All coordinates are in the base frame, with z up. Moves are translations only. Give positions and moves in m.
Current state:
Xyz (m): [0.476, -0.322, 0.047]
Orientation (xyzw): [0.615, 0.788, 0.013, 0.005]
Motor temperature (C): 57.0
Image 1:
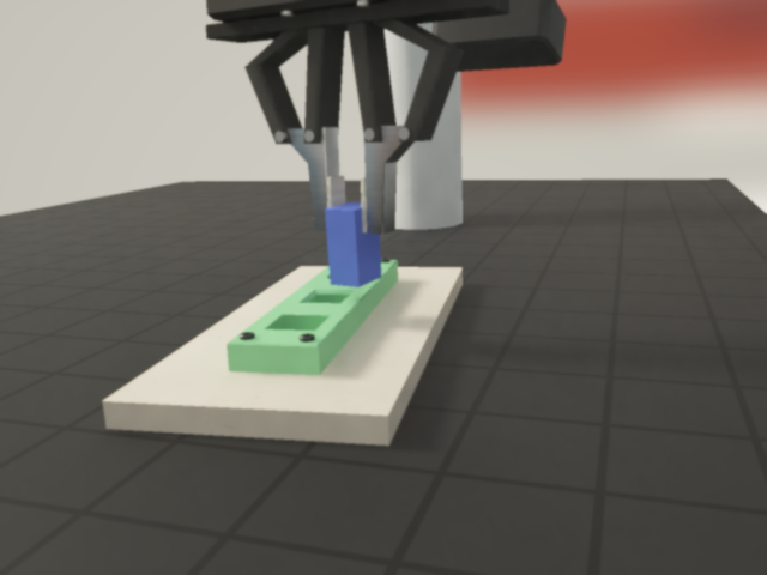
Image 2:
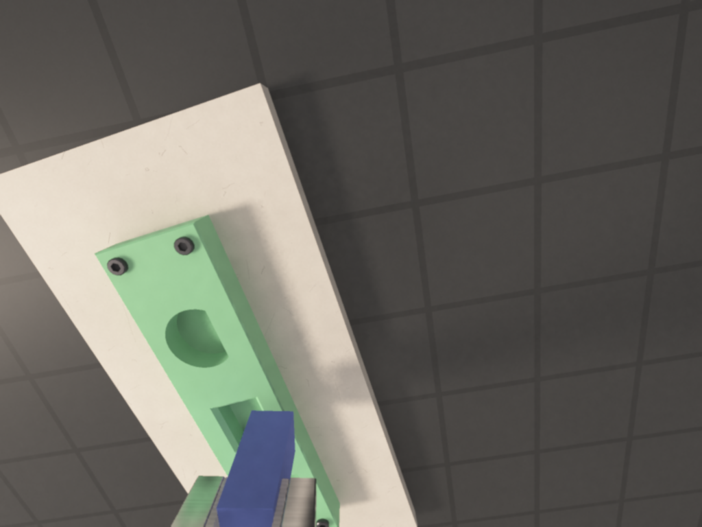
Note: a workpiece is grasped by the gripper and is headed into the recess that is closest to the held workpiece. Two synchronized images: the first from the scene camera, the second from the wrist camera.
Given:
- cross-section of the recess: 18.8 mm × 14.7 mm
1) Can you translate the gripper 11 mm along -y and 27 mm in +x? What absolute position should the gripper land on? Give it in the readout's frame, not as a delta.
[0.503, -0.333, 0.047]
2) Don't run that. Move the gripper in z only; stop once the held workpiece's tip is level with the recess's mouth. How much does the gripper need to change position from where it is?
[0.000, 0.000, -0.007]
